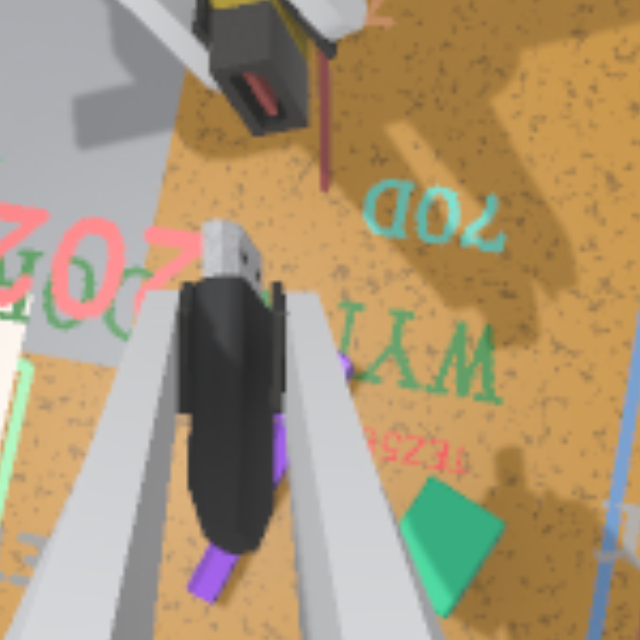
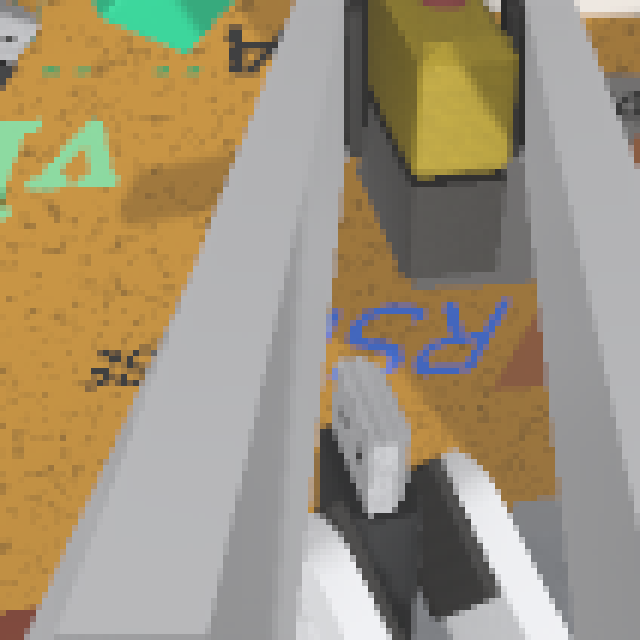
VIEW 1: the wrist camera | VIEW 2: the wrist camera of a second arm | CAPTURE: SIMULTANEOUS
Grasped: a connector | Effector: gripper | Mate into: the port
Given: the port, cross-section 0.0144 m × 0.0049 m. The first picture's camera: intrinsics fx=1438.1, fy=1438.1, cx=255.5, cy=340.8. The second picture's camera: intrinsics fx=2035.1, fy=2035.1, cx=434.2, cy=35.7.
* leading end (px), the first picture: x=236, y=240
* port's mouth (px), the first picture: x=261, y=99
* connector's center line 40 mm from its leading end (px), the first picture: x=231, y=520
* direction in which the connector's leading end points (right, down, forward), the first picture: [0.01, -0.92, 0.39]
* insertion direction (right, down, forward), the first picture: [0.01, -0.92, 0.39]
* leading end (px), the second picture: x=375, y=399
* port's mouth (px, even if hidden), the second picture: x=425, y=217
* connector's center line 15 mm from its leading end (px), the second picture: x=367, y=511
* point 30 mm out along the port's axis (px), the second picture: x=406, y=458
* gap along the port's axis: 21.9 mm
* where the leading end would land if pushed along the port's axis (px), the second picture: x=387, y=219
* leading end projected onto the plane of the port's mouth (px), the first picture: x=238, y=105
